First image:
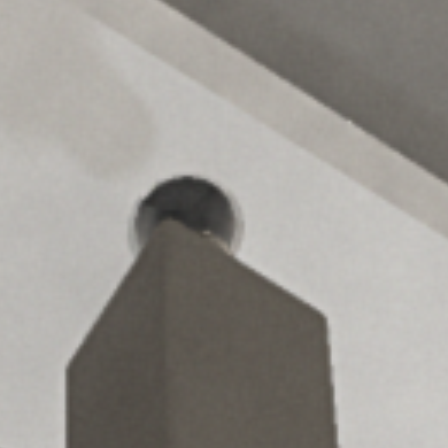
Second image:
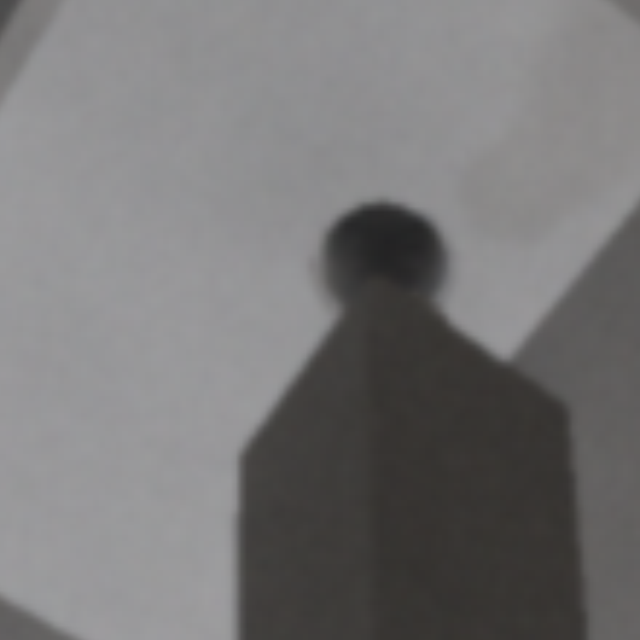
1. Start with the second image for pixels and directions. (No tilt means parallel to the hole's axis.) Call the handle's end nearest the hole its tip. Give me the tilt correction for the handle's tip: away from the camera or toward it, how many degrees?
Toward the camera, 5°
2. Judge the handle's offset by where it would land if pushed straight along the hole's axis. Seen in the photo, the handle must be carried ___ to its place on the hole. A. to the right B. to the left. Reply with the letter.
B
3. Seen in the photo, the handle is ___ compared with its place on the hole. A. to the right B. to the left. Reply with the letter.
A
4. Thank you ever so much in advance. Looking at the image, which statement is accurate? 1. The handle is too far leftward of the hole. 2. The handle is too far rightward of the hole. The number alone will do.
2
